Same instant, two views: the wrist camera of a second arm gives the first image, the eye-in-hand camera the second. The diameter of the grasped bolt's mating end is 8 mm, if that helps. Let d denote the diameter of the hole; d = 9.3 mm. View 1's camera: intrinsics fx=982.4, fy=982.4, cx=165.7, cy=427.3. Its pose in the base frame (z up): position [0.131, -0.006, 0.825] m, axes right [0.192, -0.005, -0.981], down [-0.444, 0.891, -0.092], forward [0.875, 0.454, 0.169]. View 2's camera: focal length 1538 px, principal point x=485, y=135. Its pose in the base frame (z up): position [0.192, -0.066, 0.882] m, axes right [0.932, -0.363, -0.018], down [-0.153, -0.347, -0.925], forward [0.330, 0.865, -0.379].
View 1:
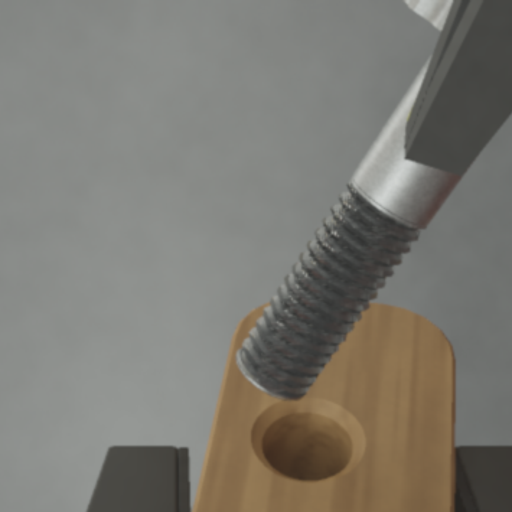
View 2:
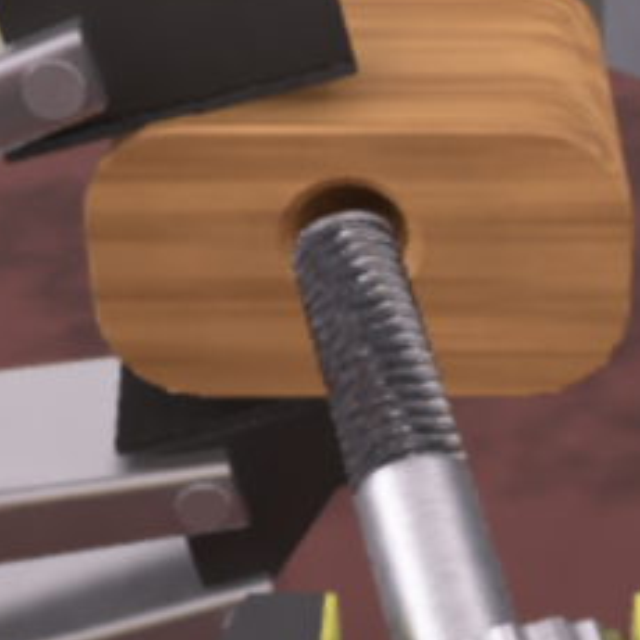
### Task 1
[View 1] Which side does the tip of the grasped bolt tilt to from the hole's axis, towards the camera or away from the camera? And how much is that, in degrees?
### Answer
towards, 17°
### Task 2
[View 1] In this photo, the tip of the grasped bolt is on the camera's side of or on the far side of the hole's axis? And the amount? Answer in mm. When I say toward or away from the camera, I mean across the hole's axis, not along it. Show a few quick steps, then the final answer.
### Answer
View 1: tip at x=269, y=375, hole at x=307, y=438
View 2: tip at x=342, y=242, hole at x=349, y=243
Let g be the gap along the axis, d the offset away from view 1's camera, and s the offset to the right in view 1
s ≈ -4.3 mm
In view 1 it looks 5.6 mm out along the axis: 0.66 g + 0.75 d + 0.02 s = 5.6
In view 2 it looks -0.5 mm across the axis (right is positive): 0.97 d + 0.24 s = -0.5
Solving: g = 8.0 mm, d = 0.5 mm
Answer: far side, 0.5 mm
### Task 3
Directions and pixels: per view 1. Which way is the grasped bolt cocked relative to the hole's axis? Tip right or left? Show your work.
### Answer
Tip at x=269, y=375
20 mm back along its center line: x=389, y=201
If it were straight, that would be at x=280, y=202
The difference has a component of 110.7 px right
At about 12.12 px/mm, that's 110.7 / 12.12 = 9.1 mm
Its back end leans asin(9.1 / 20) = 27° that way, so its tip points left
Answer: left
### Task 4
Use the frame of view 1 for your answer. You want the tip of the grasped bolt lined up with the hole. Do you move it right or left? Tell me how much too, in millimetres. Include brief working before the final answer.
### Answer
Tip at x=269, y=375, hole at x=307, y=438
Gap along the axis ≈ 8.0 mm
Pushed straight in, it lands at x=265, y=431
Its miss has a component of 42.4 px left
Scale that way ≈ 9.88 px/mm
Offset = 42.4 / 9.88 = 4.3 mm
Answer: right, 4.3 mm
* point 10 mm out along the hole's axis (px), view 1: x=315, y=368
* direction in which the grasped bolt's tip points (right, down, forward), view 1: [-0.46, 0.72, 0.52]
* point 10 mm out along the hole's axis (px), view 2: x=338, y=307
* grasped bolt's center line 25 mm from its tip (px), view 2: x=432, y=555
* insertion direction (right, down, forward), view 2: [0.00, -0.41, 0.91]
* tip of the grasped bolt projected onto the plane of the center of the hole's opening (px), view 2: x=350, y=194
